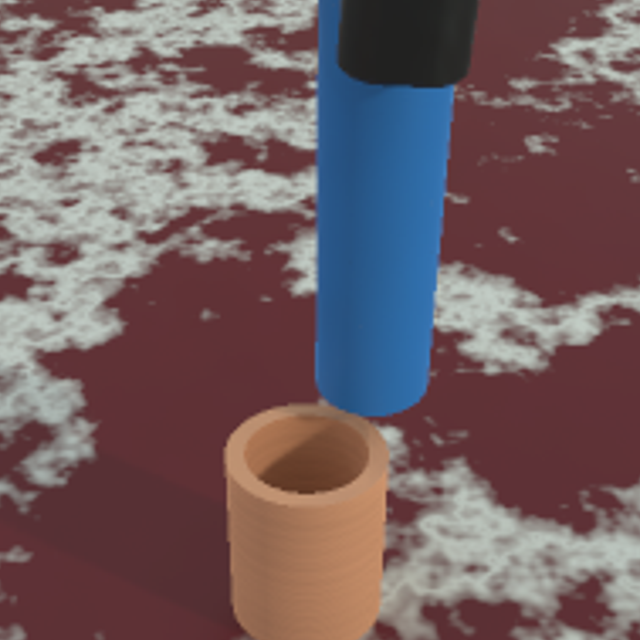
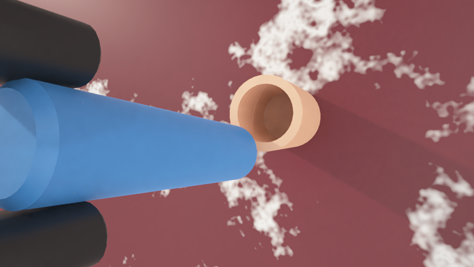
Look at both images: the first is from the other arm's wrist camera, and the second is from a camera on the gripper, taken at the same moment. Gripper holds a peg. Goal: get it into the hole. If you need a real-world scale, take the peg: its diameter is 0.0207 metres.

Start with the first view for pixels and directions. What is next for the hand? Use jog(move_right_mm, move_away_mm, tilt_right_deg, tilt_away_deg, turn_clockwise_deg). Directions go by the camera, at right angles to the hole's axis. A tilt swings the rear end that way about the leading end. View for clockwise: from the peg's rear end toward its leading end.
jog(-11.4, -14.8, 0, 4, 0)
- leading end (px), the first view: (371, 387)
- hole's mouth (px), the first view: (306, 452)
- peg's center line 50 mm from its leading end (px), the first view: (382, 143)
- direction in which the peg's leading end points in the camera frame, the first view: [0.01, 0.71, 0.70]
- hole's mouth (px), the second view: (264, 113)
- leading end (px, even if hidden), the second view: (233, 152)
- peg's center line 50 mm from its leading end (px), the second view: (146, 149)
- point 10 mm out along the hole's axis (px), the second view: (254, 111)
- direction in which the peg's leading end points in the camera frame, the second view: [0.41, 0.07, 0.91]
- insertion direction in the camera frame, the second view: [0.41, 0.00, 0.91]
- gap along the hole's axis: 4.1 mm
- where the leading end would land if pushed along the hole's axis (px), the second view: (238, 152)
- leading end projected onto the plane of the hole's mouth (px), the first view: (370, 405)
